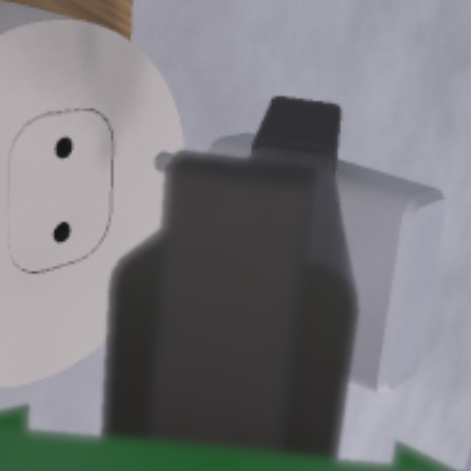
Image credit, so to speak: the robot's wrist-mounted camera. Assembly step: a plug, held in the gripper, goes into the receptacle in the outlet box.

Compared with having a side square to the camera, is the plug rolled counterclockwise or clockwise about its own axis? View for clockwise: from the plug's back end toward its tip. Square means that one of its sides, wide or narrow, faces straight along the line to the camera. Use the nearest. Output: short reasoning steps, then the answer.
Across its tip, its midline runs from (153, 253) to (160, 151)
Square to the camera, that would run from (138, 254) to (175, 152)
So it's rolled about 24° counterclockwise
Answer: counterclockwise
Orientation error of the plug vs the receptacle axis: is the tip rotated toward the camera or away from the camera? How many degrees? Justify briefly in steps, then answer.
Tip at (157, 203)
50 mm back along its center line: (350, 271)
If it were straight, that would be at (350, 271)
The difference has a component of 0.0 px toward the camera
At about 2.48 px/mm, that's 0.0 / 2.48 = 0.0 mm
Its back end leans asin(0.0 / 50) = 0° that way
Answer: 0°
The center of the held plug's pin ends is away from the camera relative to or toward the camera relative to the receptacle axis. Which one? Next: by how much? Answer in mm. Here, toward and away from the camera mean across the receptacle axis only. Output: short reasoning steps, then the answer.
Tip at (157, 203), receptacle at (63, 190)
Gap along the axis ≈ 16.7 mm
Pushed straight in, it lands at (100, 183)
Its miss has a component of 32.2 px away from the camera
Scale that way ≈ 3.4 px/mm
Offset = 32.2 / 3.4 = 9.5 mm
Answer: away, 9.5 mm
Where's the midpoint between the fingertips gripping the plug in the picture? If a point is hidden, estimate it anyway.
(290, 246)
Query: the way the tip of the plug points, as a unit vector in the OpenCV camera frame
[-0.87, -0.28, 0.41]
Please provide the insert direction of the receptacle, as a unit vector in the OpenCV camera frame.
[-0.87, -0.28, 0.41]
